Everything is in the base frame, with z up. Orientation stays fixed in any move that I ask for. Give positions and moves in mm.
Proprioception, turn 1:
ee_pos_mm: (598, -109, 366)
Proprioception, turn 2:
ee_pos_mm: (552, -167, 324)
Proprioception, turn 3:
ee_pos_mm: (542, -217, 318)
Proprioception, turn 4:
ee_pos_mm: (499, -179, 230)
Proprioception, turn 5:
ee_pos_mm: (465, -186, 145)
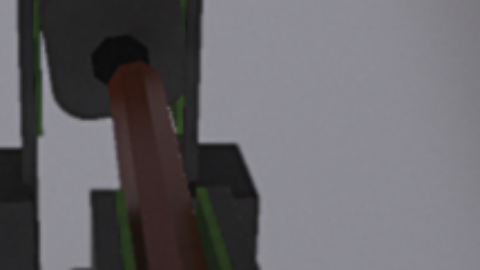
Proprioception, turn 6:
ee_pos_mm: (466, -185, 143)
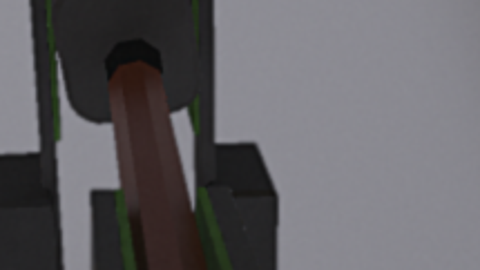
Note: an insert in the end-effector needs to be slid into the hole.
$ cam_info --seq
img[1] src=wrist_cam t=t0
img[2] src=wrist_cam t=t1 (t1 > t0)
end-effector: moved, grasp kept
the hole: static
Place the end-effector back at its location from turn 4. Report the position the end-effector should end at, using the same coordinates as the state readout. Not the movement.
(499, -179, 230)
